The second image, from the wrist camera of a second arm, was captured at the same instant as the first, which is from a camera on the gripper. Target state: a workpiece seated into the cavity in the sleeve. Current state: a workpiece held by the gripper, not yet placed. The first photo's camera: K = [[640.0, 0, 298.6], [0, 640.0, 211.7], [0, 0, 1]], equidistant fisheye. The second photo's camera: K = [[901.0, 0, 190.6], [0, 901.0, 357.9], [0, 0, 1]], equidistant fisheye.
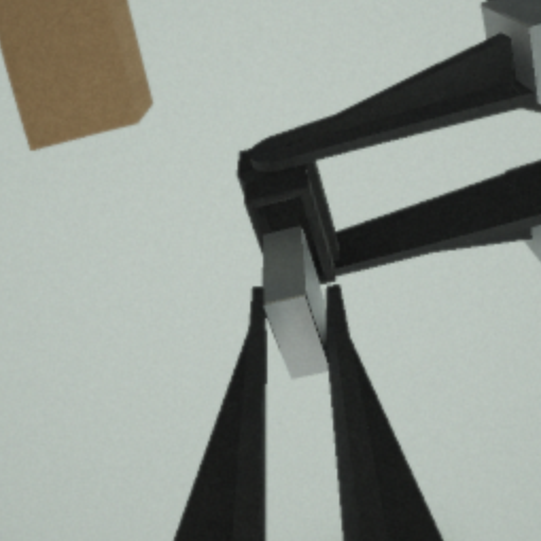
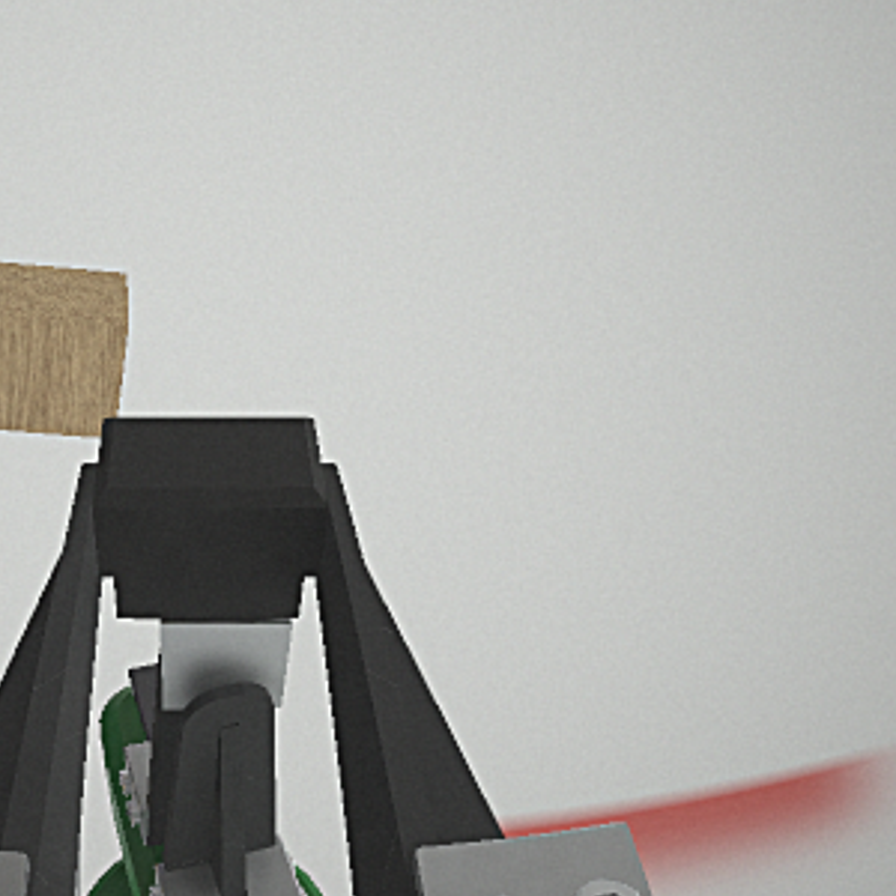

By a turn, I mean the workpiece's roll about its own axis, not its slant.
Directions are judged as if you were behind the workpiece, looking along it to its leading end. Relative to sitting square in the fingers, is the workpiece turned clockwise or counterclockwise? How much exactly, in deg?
Counterclockwise, 15 degrees
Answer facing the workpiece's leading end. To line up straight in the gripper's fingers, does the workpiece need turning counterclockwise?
Yes
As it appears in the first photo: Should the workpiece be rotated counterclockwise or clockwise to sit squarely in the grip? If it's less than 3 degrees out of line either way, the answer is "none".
Clockwise
